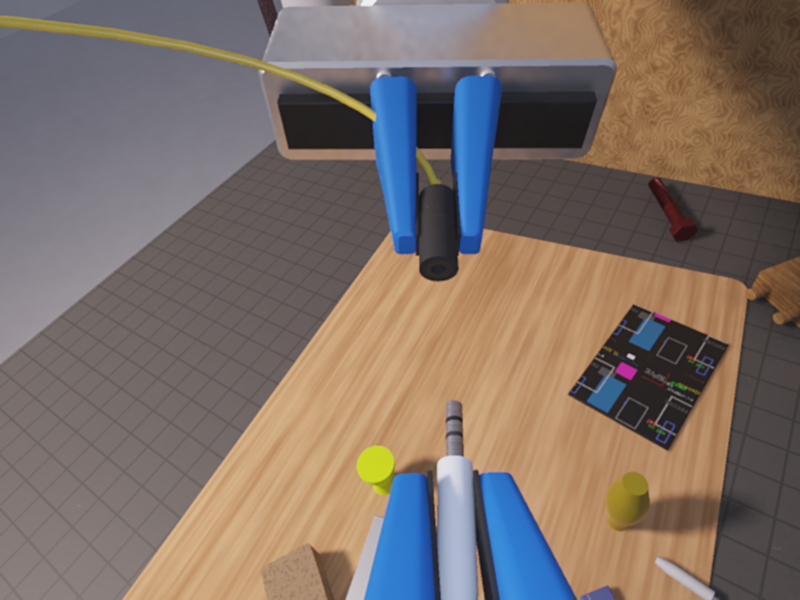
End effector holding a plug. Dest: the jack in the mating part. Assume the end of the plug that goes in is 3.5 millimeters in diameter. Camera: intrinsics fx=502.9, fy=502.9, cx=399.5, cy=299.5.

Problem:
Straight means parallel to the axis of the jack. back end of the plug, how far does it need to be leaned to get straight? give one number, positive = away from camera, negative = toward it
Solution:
+11°

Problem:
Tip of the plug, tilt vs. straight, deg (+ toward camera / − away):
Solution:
-11°

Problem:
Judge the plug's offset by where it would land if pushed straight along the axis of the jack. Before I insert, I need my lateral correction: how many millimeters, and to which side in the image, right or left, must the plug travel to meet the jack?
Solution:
2.5 mm, left

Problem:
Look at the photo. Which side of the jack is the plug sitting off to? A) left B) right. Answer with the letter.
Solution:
B

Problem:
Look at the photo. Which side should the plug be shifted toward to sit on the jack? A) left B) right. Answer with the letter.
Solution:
A

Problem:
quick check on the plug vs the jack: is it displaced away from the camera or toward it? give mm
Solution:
toward the camera, 5.4 mm
